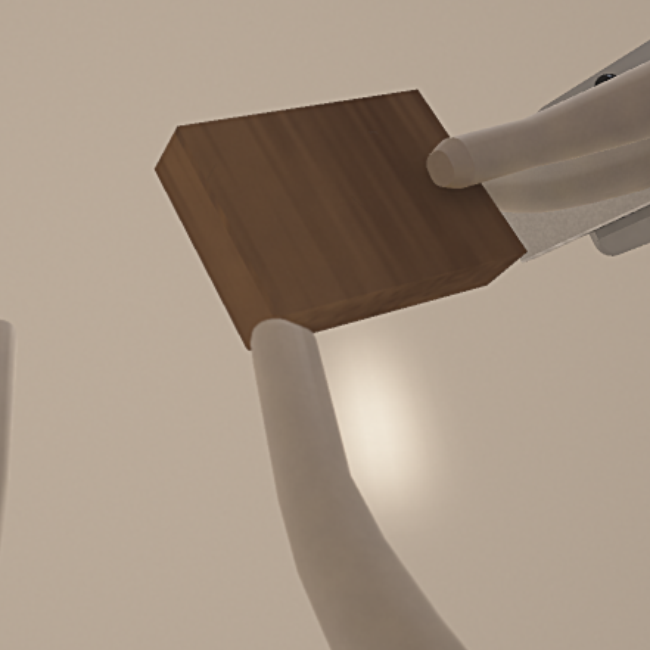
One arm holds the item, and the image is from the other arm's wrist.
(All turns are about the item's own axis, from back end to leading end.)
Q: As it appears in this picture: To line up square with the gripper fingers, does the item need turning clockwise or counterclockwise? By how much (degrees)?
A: 12° clockwise

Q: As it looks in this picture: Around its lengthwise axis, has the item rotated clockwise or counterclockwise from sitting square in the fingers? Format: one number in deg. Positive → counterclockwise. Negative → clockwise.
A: +12
